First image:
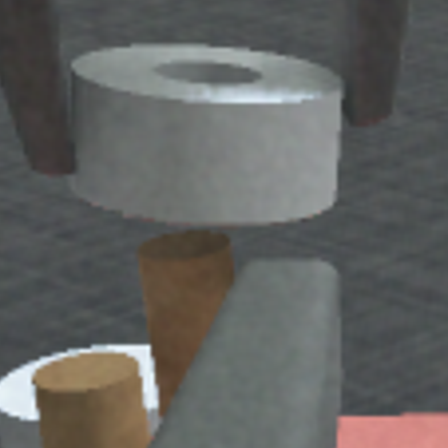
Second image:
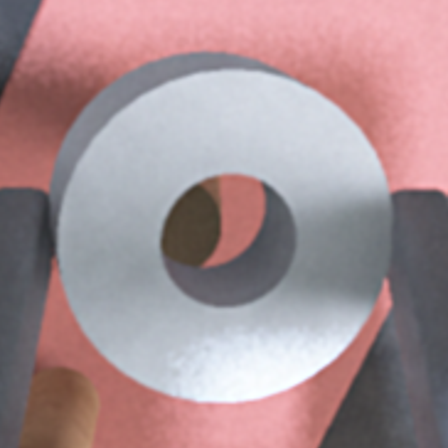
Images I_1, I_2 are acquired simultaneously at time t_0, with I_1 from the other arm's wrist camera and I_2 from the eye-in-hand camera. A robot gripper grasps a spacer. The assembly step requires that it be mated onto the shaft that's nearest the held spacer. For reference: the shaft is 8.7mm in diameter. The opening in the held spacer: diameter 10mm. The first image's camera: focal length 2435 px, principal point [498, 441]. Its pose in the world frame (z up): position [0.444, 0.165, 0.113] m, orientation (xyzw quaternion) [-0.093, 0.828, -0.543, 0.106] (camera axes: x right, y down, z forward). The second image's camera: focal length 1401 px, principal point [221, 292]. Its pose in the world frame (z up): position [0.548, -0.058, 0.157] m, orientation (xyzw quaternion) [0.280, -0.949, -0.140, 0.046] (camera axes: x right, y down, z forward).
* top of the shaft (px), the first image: [183, 245]
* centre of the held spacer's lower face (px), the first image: [202, 192]
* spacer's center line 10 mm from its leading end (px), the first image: [207, 86]
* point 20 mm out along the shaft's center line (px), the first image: [155, 32]
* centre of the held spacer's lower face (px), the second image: [203, 206]
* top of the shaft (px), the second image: [169, 226]
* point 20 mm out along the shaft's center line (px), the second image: [162, 296]
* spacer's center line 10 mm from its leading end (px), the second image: [225, 237]
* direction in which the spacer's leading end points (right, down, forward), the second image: [-0.18, -0.28, 0.94]
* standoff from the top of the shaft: 0.39 cm
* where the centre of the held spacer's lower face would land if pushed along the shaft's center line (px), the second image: [203, 195]
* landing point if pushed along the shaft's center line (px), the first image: [208, 232]

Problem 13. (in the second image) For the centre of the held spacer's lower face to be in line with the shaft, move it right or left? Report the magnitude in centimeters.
0.28 cm left

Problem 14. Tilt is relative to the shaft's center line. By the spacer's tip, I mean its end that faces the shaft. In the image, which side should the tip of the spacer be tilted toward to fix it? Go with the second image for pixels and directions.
Right

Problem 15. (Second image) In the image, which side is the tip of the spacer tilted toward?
Left

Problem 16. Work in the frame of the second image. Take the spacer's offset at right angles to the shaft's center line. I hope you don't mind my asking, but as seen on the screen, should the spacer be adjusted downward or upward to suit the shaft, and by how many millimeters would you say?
Downward, 2.6 mm

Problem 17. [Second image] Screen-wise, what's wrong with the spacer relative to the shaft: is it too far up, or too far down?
It's too far up on the screen.
